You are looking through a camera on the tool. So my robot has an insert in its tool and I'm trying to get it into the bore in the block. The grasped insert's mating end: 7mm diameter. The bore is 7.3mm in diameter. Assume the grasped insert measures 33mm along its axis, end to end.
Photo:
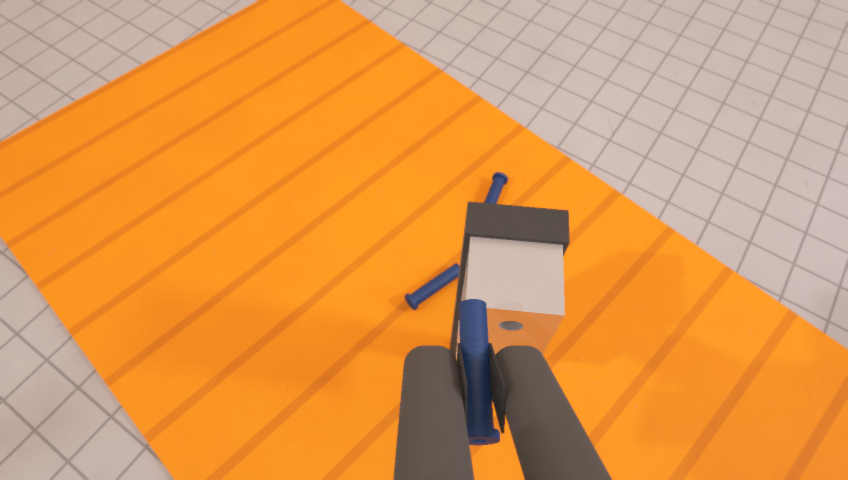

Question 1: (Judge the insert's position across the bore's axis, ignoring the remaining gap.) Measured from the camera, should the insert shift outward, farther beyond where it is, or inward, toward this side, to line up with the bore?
Outward
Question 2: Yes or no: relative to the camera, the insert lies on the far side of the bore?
No
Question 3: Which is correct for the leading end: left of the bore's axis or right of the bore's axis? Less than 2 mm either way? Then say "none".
left
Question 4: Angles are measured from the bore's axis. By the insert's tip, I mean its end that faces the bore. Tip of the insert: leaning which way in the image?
Left
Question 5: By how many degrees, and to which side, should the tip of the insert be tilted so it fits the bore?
6° to the right
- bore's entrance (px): (511, 325)
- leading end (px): (472, 304)
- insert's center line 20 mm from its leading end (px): (476, 383)
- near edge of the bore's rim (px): (511, 320)
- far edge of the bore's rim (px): (510, 330)
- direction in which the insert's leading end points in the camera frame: [0.00, -0.86, 0.52]
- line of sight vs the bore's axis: 67 degrees
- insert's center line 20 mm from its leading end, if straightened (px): (467, 382)
